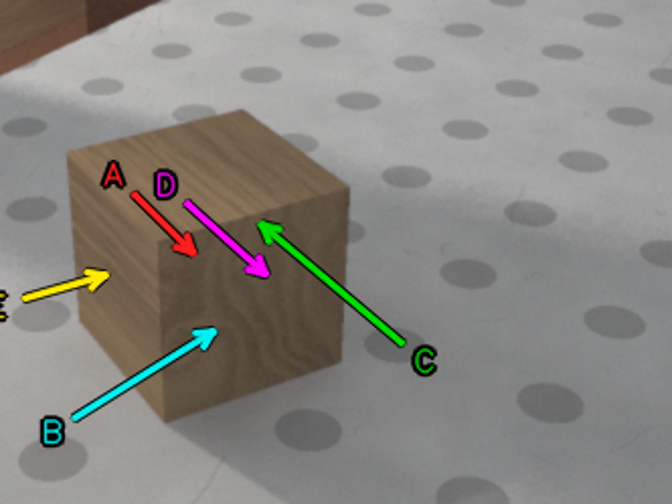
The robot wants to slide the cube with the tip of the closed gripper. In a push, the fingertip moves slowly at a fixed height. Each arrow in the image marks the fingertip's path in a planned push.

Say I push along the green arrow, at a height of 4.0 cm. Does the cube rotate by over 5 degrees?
Yes.
